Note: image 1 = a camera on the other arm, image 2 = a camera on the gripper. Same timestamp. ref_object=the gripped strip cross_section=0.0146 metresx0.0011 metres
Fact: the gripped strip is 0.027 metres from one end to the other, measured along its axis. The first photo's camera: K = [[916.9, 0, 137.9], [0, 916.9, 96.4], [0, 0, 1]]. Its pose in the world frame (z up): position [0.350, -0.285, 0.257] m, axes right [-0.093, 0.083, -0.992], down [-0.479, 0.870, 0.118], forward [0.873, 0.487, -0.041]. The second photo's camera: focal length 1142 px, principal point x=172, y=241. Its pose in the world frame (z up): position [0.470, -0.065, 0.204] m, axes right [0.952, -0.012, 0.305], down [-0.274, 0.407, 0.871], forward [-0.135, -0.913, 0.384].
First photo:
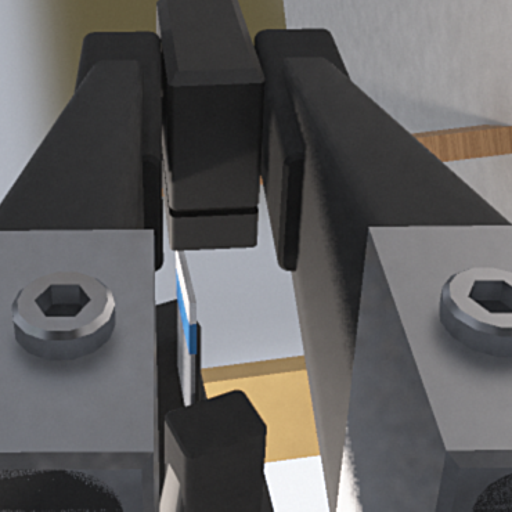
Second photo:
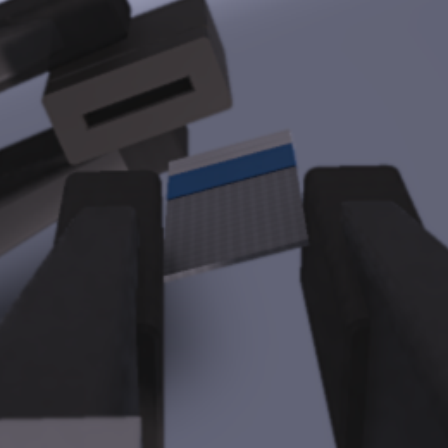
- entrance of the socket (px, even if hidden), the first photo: x=204, y=192
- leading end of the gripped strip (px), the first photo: x=185, y=273
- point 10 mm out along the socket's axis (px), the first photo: x=203, y=251
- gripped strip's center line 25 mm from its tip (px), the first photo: x=186, y=392
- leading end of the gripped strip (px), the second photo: x=230, y=149
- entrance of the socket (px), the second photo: x=137, y=102
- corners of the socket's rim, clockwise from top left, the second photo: x=82, y=115, x=187, y=76, x=192, y=89, x=87, y=127
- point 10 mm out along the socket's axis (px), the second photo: x=135, y=130
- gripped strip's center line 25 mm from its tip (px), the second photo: x=234, y=252
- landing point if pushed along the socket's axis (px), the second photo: x=221, y=82
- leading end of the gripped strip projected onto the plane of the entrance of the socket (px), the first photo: x=185, y=146

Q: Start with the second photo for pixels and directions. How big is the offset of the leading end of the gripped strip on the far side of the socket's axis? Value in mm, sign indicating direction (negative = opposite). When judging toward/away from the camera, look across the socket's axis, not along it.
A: -2

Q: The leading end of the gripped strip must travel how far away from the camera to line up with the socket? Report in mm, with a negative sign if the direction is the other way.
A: 2

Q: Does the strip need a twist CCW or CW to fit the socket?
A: It needs a 3° twist CCW.

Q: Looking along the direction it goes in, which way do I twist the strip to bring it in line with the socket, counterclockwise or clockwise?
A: Twist it 3° counterclockwise.

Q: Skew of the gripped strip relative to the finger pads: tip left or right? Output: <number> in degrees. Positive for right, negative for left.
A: 2

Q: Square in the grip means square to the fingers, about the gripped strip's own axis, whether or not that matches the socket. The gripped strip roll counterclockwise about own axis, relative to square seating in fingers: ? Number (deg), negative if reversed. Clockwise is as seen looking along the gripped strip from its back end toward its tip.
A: 16

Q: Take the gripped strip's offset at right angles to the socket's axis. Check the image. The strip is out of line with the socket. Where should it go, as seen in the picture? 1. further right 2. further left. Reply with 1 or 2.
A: 2

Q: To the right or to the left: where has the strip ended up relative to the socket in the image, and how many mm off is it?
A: To the right, 11 mm

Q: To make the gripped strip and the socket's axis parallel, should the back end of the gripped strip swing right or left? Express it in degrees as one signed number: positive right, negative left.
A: 2

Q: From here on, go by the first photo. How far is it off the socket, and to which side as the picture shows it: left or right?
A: 3 mm to the left
